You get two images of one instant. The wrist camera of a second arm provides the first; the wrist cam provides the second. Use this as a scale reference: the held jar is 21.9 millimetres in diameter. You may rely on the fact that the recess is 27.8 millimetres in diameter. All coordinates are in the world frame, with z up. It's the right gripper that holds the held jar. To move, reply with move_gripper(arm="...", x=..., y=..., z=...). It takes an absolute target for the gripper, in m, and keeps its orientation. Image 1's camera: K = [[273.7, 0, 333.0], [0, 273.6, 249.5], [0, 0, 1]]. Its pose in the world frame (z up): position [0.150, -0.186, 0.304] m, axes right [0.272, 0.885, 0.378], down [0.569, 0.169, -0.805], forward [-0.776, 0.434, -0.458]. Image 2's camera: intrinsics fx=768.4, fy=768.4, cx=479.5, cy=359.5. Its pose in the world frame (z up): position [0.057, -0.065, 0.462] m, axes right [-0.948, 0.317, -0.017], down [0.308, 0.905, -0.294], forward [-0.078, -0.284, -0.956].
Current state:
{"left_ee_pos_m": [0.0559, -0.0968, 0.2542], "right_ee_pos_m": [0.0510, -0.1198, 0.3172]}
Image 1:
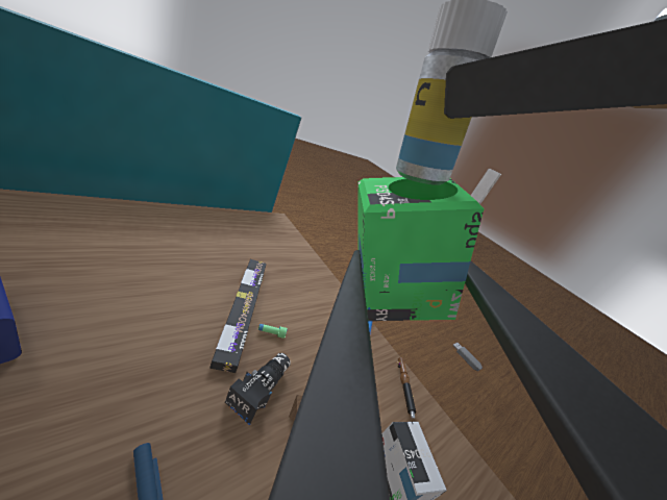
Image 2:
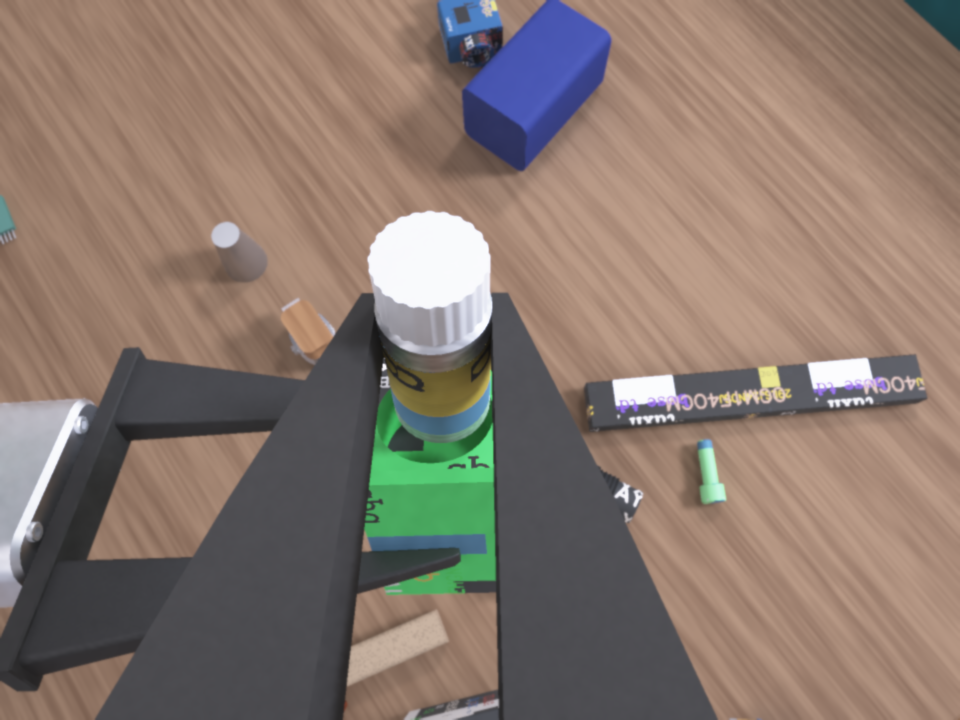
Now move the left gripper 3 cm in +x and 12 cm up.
move_gripper(arm="left", x=0.0859, y=-0.0968, z=0.3742)
